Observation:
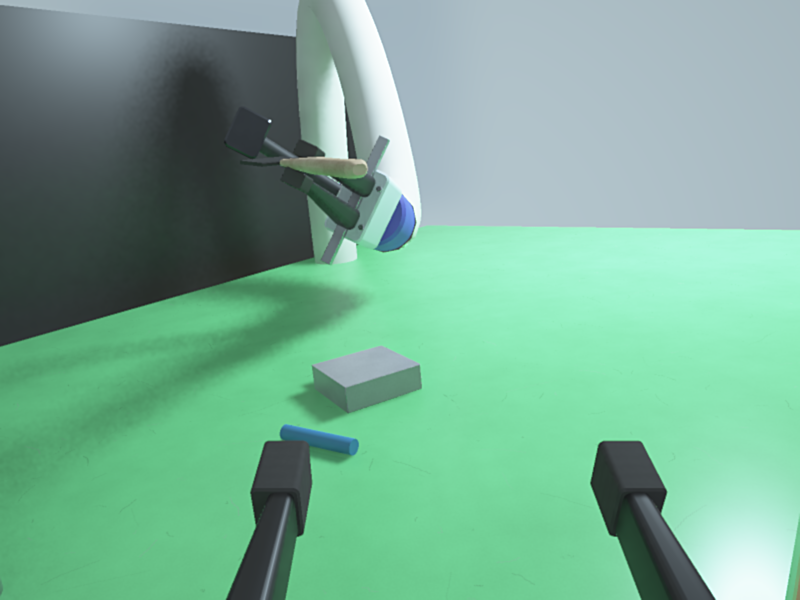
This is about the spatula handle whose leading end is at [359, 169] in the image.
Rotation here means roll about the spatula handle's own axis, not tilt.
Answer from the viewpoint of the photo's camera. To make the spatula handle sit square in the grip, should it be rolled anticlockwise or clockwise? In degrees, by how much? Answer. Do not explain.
clockwise, 31°
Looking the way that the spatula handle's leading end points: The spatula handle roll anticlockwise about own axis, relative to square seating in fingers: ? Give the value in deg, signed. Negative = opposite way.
-31
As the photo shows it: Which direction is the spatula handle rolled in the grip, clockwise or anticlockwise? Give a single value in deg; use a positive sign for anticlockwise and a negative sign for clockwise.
31
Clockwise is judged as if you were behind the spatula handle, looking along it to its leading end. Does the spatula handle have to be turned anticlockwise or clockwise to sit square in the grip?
anticlockwise
